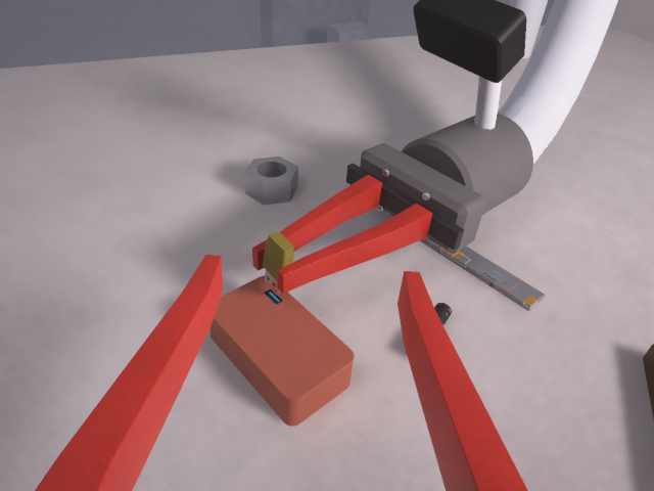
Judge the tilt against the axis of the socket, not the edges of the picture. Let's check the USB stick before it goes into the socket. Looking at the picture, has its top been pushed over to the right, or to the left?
Right
